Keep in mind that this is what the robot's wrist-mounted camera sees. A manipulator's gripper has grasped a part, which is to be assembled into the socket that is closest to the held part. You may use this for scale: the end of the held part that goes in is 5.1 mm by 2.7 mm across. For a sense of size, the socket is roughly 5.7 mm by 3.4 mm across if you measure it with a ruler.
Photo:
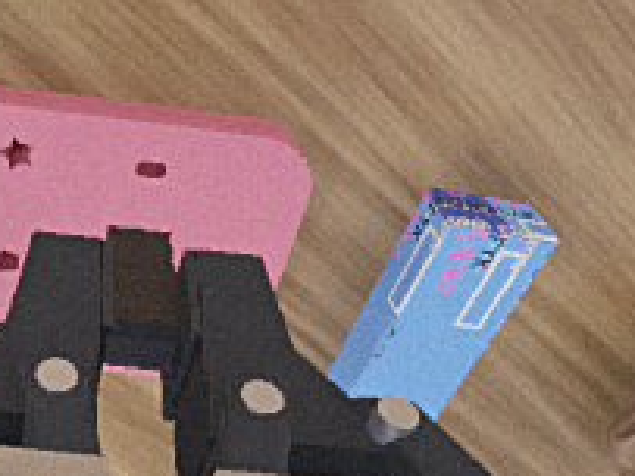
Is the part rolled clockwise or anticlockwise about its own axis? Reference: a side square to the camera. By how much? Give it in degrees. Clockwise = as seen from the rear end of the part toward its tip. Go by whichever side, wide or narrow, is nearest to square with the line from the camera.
Can't tell exactly from this view: somewhere between 27.0° clockwise and 3.0° anticlockwise. A closer look or another angle would help.
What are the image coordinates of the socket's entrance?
(150, 170)
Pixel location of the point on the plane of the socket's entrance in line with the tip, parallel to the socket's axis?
(128, 165)
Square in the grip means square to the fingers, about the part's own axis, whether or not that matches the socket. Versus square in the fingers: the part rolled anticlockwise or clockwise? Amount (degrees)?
Unclear from this view: probably between 15.0° clockwise and 15.0° anticlockwise. A closer look or another angle would help.
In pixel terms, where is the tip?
(133, 231)
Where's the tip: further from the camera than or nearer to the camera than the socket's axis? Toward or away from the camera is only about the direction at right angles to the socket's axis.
nearer
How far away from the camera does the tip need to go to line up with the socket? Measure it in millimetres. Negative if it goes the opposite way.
1.5
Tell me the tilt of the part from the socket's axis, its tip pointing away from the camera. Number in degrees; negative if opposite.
1.9
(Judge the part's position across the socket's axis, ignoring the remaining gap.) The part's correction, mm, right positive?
4.0 mm
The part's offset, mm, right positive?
-4.0 mm
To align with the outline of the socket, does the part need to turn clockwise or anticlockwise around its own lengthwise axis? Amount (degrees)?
Unclear from this view: probably between 6.0° clockwise and 24.0° anticlockwise. A closer look or another angle would help.
